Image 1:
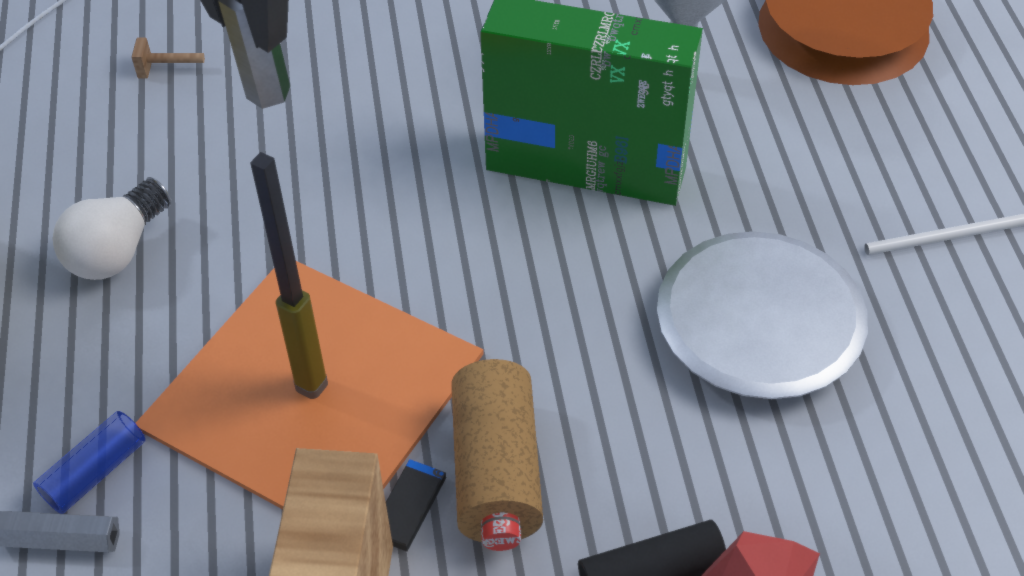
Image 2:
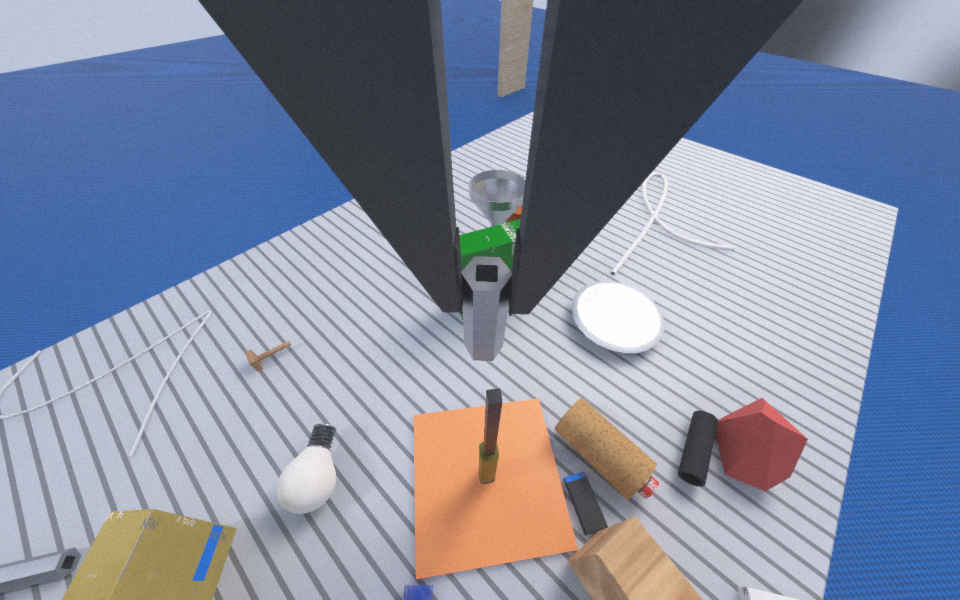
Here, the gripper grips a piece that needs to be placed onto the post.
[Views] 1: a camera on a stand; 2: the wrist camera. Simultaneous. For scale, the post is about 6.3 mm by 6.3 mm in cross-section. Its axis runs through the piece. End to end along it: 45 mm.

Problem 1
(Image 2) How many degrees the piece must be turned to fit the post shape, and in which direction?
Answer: 10° counterclockwise
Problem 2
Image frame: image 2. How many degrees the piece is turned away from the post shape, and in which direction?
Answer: 10° clockwise
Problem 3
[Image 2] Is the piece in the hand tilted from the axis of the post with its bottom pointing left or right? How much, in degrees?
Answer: left, 1°
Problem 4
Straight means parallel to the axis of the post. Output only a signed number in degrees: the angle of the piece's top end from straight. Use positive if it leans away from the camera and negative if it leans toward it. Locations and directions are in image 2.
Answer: -3
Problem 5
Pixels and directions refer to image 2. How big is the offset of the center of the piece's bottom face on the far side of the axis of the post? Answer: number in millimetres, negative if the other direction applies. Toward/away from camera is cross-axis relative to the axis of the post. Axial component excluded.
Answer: 12.0
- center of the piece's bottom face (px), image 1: (268, 92)
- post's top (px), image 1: (262, 160)
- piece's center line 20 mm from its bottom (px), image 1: (257, 50)
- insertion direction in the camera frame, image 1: [0.01, 0.62, 0.78]
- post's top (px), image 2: (494, 395)
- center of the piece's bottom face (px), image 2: (483, 346)
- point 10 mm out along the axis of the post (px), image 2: (495, 385)
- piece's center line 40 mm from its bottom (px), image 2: (486, 283)
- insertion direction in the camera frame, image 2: [-0.02, 0.64, 0.77]
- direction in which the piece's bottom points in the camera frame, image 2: [-0.02, 0.59, 0.81]
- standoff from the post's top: 20.3 mm
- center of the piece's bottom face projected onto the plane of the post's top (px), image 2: (482, 370)
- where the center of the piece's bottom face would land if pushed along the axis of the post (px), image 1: (277, 134)
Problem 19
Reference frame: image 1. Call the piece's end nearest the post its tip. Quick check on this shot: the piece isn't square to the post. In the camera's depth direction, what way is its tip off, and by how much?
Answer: Away from the camera, 2°
